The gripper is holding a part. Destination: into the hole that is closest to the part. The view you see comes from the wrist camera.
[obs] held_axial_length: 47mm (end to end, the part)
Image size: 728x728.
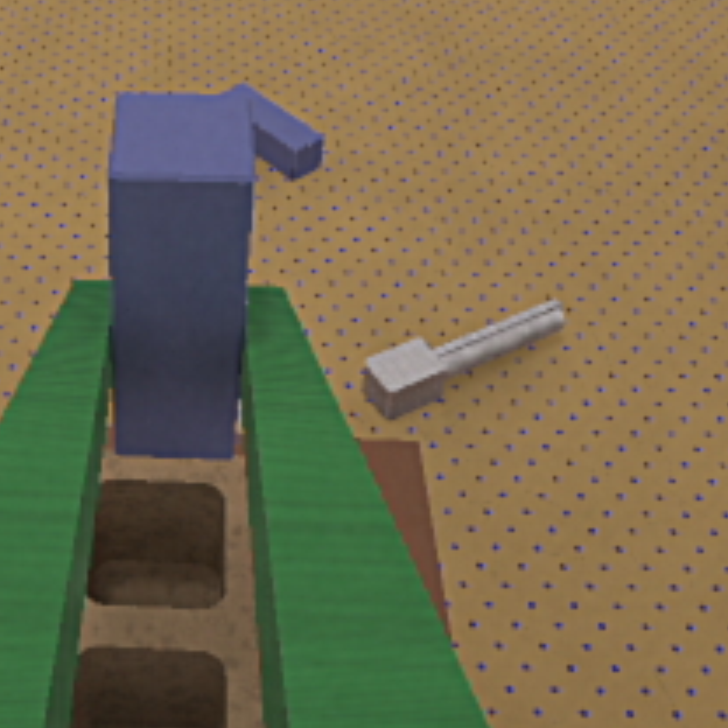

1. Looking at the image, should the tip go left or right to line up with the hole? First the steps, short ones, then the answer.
Tip at (174,411), hole at (155,540)
Gap along the axis ≈ 27.4 mm
Pushed straight in, it lands at (171,534)
Its miss has a component of 15.8 px right
Scale that way ≈ 6.85 px/mm
Offset = 15.8 / 6.85 = 2.3 mm
Final answer: left
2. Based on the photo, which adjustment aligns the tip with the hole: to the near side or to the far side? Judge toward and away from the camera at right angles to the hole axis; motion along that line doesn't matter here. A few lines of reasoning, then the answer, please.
Tip at (174,411), hole at (155,540)
Gap along the axis ≈ 27.4 mm
Pushed straight in, it lands at (171,534)
Its miss has a component of 6.9 px to the far side
Scale that way ≈ 6.09 px/mm
Offset = 6.9 / 6.09 = 1.1 mm
Final answer: near side
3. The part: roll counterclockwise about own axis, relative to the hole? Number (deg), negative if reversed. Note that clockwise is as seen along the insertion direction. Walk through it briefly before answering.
Across its tip, its midline runs from (120,410) to (229,413)
Matched to the hole, that would run from (120,409) to (229,414)
So it's rolled about 1° counterclockwise
Final answer: 1
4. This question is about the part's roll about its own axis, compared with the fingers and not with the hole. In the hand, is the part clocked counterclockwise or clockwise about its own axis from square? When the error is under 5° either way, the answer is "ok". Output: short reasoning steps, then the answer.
Across its tip, its midline runs from (120,410) to (229,413)
Square in the fingers, that would run from (120,410) to (229,413)
So it's rolled about 0°
Final answer: ok
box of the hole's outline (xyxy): [78, 477, 226, 610]
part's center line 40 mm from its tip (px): (180,179)
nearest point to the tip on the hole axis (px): (157,418)
